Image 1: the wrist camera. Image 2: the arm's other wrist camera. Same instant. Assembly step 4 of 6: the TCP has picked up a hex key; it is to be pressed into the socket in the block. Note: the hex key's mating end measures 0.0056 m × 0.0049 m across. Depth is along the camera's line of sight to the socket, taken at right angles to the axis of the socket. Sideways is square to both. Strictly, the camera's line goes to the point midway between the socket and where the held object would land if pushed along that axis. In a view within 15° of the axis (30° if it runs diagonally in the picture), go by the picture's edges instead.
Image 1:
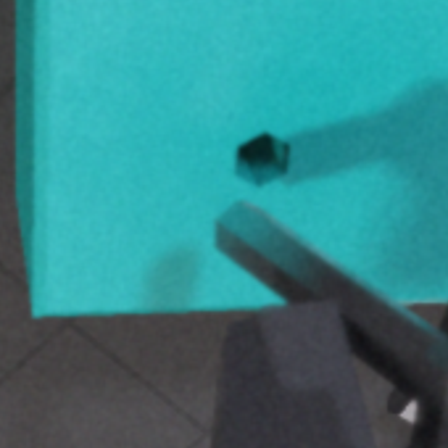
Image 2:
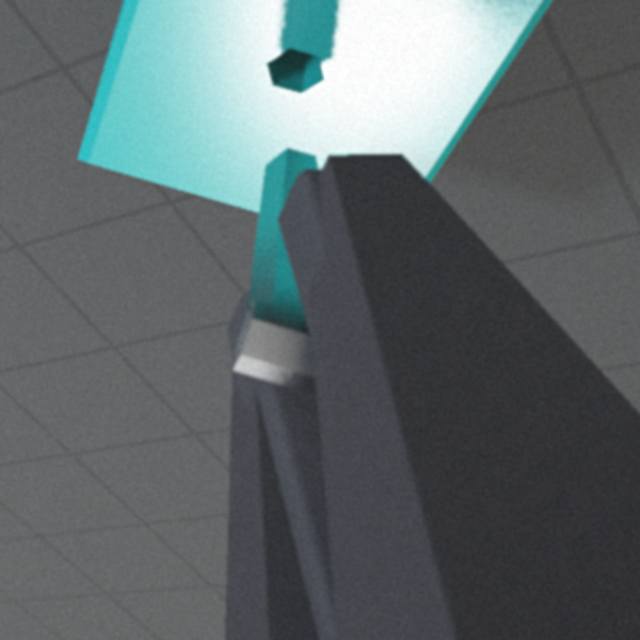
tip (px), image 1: [235, 225]
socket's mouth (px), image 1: [262, 160]
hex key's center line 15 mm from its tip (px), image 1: [332, 296]
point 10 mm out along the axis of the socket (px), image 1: [286, 209]
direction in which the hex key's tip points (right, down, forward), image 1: [-0.45, -0.48, 0.75]
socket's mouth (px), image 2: [295, 71]
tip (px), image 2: [293, 171]
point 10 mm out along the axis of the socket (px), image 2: [284, 144]
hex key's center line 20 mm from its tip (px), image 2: [285, 276]
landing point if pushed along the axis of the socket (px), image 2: [302, 108]
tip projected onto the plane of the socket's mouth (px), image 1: [216, 182]

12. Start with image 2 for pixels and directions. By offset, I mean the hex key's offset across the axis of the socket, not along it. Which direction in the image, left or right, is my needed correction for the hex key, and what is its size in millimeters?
Left, 1.2 mm

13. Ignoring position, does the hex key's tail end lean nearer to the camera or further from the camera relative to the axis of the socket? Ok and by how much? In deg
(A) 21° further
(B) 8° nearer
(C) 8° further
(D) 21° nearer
D

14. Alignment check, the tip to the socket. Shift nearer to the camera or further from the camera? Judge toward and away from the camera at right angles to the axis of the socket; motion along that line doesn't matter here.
nearer

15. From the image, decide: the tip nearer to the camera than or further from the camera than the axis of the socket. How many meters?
0.0047 m further

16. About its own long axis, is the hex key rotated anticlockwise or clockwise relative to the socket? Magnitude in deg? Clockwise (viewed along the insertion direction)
2° anticlockwise

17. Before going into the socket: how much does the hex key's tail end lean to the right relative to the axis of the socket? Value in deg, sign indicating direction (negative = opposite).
1
